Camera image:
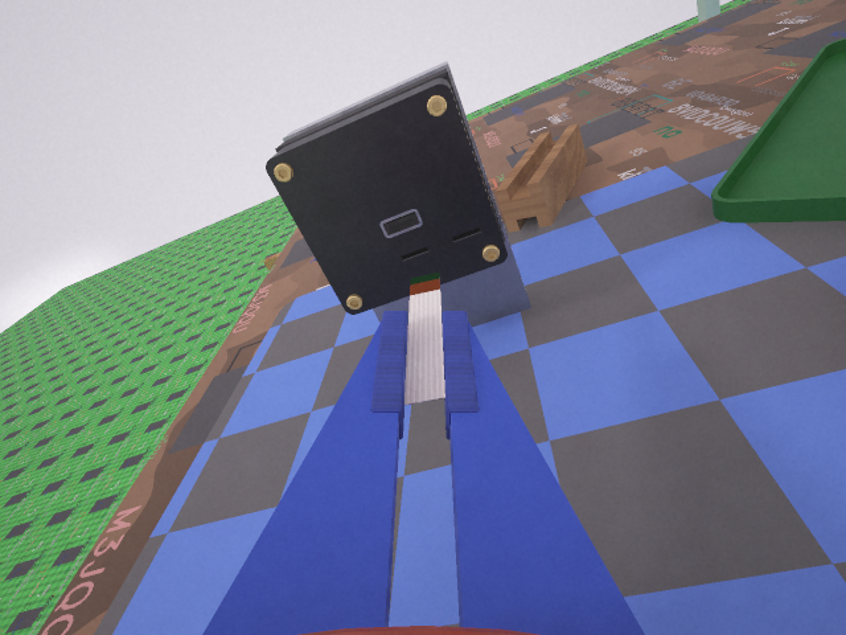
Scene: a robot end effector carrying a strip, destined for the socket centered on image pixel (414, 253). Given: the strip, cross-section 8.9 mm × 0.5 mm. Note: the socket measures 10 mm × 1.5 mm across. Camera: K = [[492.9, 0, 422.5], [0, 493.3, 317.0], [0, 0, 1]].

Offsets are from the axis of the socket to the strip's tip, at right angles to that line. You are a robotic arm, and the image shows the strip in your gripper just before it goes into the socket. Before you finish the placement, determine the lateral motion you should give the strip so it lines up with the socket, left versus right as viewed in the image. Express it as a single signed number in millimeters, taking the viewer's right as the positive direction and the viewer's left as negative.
-3.8 mm
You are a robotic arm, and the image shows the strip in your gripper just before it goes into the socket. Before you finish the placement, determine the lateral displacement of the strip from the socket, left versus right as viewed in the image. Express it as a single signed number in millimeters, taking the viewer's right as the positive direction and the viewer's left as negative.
+3.8 mm
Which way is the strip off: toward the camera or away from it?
Toward the camera, 6.4 mm.
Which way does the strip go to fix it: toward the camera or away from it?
Away from the camera, 6.4 mm.
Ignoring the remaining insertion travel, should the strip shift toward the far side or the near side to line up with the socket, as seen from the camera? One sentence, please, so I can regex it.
It should shift toward the far side.
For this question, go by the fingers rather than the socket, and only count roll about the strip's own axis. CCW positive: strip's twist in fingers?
+14.3°
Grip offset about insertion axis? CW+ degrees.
-14.3°
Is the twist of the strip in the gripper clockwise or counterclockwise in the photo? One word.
counterclockwise
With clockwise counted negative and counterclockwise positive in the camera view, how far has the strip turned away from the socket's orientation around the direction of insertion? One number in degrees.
-8.1°
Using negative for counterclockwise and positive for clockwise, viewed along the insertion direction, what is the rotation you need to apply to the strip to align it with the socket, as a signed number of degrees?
-8.1°
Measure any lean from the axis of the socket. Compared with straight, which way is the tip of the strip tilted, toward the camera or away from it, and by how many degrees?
Toward the camera, 2.4°
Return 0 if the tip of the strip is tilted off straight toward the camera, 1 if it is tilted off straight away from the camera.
0
